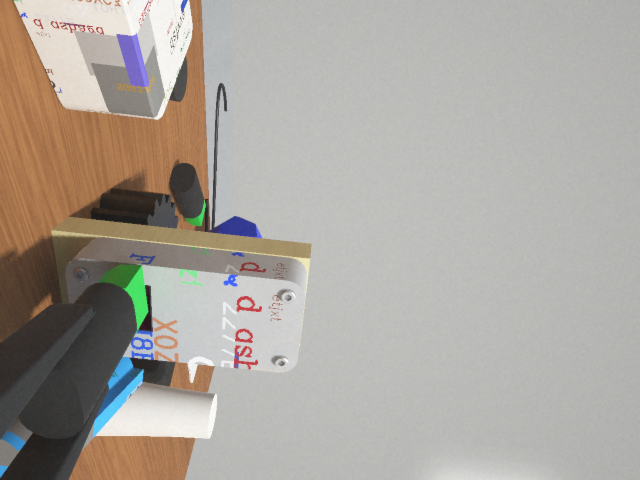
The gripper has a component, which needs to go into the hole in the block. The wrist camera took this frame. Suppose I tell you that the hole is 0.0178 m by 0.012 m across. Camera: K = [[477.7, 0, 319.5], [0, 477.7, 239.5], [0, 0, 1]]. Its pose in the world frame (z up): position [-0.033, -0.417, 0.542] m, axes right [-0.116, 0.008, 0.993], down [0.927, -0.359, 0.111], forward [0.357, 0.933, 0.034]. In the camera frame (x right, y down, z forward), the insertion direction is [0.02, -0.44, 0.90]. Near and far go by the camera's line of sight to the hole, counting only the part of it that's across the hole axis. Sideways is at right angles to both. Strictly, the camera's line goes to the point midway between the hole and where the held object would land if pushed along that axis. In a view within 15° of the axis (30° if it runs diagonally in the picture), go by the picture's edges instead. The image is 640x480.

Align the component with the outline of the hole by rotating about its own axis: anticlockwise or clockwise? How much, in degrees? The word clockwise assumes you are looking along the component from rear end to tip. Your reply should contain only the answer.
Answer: Clockwise, 5 degrees
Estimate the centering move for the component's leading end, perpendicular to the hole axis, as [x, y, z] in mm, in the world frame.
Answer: [8.7, 0.8, 0.3]
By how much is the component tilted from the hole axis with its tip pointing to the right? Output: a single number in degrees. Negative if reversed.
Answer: -1
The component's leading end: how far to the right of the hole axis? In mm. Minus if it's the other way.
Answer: -4.6
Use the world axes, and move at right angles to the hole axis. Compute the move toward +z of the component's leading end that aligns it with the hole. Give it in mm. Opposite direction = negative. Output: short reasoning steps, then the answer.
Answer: Move to the right ≈ 4.6 mm, along [0.50, 0.05, 0.86]
Move further from the camera ≈ 7.4 mm, along [0.86, 0.08, -0.50]
z: 4.6 × 0.86 + 7.4 × -0.5 = 0.3 mm
=> 0.3
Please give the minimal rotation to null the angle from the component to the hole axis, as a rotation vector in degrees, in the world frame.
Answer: [2, 0, 2]
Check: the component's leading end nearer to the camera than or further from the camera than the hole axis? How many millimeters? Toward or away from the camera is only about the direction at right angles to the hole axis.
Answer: Nearer, 7.4 mm
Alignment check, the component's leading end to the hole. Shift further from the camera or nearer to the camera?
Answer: Further
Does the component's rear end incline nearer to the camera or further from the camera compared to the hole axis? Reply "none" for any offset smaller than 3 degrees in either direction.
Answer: none
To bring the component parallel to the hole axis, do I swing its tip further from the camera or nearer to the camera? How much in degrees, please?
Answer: Nearer, 2 degrees
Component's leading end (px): (127, 288)
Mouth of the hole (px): (132, 307)
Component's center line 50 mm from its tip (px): (49, 401)
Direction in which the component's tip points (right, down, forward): [-0.01, -0.42, 0.91]
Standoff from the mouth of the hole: 1.9 mm
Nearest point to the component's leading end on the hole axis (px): (130, 310)
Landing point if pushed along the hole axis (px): (129, 284)
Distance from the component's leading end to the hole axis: 8.7 mm
